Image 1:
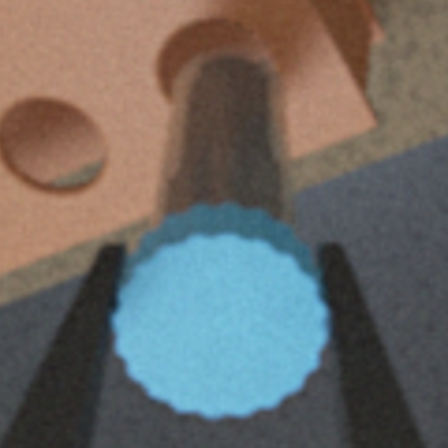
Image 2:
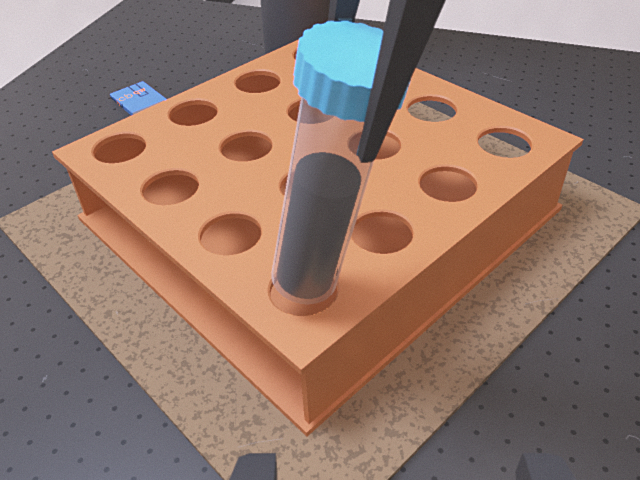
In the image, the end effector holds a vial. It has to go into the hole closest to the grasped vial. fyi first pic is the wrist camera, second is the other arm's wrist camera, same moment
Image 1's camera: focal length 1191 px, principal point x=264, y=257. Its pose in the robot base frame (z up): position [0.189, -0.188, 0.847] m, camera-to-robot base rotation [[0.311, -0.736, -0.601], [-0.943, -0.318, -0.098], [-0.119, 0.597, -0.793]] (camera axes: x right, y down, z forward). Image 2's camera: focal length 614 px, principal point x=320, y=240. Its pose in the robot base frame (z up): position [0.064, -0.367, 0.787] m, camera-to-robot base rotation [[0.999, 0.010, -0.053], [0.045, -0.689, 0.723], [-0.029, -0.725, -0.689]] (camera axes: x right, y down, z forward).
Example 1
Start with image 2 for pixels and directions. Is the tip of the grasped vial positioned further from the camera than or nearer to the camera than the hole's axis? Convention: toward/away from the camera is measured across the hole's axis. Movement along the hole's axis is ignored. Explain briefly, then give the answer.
Image 2: tip at x=303, y=278, hole at x=303, y=288
Image 1: tip at x=229, y=99, hole at x=216, y=75
Let g be the gap along the axis, d the offset away from image 2's camera, and s the offset to the right in image 2
s ≈ 0.5 mm
In image 2 it looks 3.8 mm out along the axis: 0.67 g + 0.74 d = 3.8
In image 1 it looks 4.5 mm across the axis (right is positive): -1.0 d - 0.09 s = 4.5
Solving: g = 10.7 mm, d = -4.5 mm
So: nearer

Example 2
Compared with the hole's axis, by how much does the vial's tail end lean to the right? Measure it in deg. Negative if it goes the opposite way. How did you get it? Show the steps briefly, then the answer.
Tip at x=303, y=278
50 mm back along its center line: x=324, y=191
If it were straight, that would be at x=297, y=182
The difference has a component of 26.3 px to the right
At about 2.84 px/mm, that's 26.3 / 2.84 = 9.3 mm
Its tail end leans asin(9.3 / 50) = 11° that way, so its tip points to the left
So: 11

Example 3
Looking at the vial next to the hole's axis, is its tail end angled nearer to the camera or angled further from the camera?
nearer
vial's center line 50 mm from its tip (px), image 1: x=225, y=186
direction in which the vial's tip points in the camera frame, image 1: [-0.01, -0.46, 0.89]
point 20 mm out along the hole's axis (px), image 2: x=301, y=254
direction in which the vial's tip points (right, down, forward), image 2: [-0.16, 0.66, 0.74]
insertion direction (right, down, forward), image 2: [0.03, 0.72, 0.69]
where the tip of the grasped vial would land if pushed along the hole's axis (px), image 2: x=305, y=296
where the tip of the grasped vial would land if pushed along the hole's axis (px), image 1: x=235, y=78

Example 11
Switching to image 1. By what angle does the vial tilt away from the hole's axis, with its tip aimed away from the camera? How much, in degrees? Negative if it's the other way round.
11

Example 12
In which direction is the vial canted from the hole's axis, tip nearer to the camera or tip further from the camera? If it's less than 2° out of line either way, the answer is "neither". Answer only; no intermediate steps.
further
